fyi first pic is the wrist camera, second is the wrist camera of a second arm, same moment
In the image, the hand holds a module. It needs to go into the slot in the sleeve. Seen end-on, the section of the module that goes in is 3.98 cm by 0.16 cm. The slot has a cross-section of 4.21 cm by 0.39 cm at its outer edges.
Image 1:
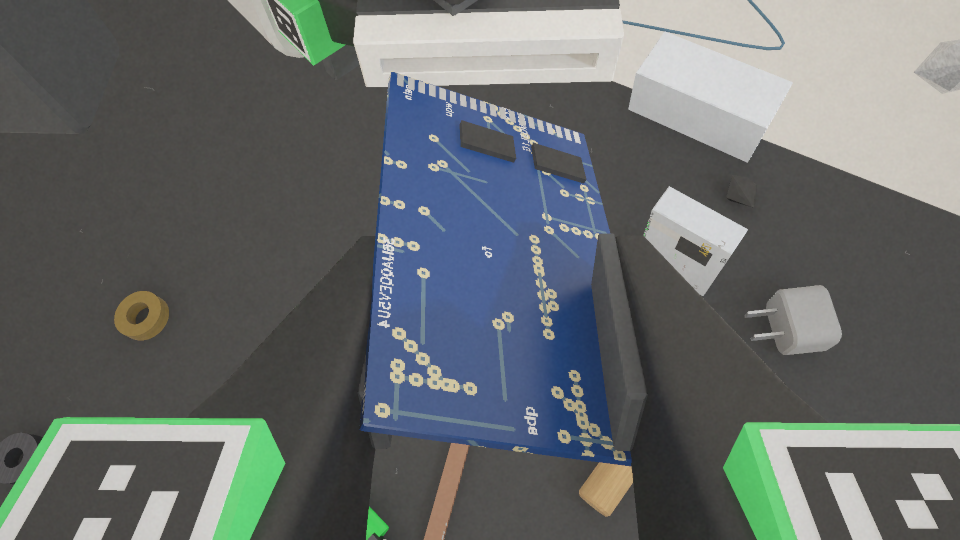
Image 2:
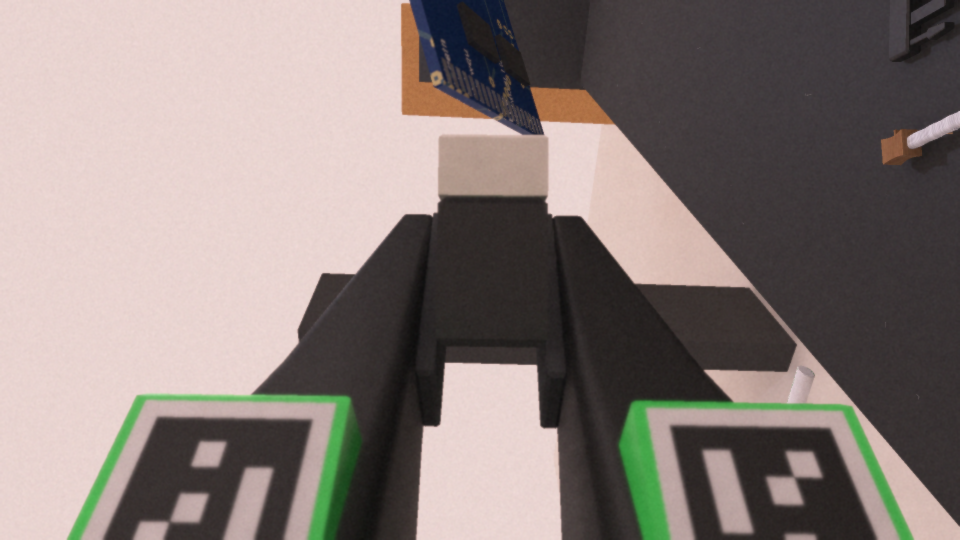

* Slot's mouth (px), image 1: (488, 63)
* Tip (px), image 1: (491, 107)
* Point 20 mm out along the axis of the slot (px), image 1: (490, 148)
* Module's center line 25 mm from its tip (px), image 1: (500, 195)
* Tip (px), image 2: (500, 119)
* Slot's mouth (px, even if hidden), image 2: (493, 180)
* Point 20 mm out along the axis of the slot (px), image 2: (494, 54)
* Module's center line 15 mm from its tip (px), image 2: (474, 31)
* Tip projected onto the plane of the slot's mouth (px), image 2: (500, 181)
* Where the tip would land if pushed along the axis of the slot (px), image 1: (490, 67)

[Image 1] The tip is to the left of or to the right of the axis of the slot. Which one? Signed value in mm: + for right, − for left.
0

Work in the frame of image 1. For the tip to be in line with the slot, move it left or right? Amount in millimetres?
0 mm

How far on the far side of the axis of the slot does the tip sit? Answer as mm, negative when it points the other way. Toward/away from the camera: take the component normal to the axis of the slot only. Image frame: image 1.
1

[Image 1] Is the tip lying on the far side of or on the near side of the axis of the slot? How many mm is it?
1 mm to the far side

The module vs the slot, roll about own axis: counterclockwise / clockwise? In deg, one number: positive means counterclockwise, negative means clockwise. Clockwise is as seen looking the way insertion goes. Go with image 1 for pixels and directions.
-24

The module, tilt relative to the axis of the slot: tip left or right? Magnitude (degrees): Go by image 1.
3 degrees left

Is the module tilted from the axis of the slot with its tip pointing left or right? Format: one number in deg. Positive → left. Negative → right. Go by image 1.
3

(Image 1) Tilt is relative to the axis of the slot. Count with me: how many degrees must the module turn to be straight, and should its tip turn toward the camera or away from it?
16 degrees, toward the camera.

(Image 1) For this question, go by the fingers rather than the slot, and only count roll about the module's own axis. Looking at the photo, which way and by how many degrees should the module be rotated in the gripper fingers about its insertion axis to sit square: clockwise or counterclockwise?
counterclockwise, 24°

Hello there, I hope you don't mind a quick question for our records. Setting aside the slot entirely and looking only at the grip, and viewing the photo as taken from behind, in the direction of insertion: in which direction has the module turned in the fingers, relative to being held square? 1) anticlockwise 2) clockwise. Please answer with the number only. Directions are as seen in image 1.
2
